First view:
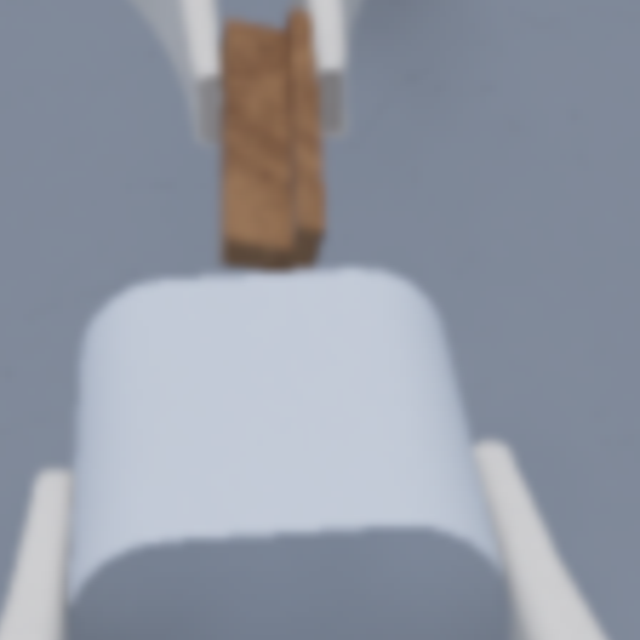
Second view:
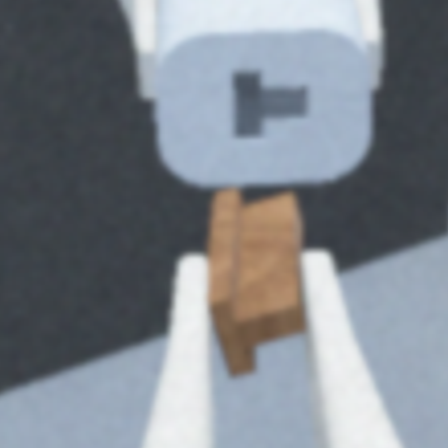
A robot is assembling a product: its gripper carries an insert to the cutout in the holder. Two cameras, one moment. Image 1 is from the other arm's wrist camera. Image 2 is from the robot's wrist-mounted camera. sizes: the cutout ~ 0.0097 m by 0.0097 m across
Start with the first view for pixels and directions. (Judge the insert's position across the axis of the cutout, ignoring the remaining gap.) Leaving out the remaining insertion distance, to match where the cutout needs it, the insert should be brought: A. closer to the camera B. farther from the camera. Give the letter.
A
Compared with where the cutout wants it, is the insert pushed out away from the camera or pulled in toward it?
Pushed out
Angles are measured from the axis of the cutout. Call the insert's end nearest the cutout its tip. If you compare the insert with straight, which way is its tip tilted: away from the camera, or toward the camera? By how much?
Away from the camera, 12 degrees
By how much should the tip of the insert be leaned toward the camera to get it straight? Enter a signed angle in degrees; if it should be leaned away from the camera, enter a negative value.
12°
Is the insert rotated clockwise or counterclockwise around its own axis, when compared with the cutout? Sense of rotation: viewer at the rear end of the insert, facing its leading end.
Counterclockwise
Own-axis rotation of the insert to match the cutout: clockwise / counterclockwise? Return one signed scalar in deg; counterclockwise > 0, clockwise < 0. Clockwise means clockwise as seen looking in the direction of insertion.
-15
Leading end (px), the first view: (269, 260)
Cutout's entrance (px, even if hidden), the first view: (254, 397)
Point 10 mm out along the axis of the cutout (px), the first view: (249, 337)
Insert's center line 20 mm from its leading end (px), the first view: (266, 132)
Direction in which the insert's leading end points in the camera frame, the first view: [0.02, 0.71, -0.70]
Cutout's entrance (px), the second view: (270, 105)
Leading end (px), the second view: (261, 216)
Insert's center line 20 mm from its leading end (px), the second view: (260, 272)
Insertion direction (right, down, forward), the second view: [-0.03, -0.57, 0.82]
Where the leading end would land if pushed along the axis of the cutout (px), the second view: (252, 115)
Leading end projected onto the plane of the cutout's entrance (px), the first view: (285, 409)
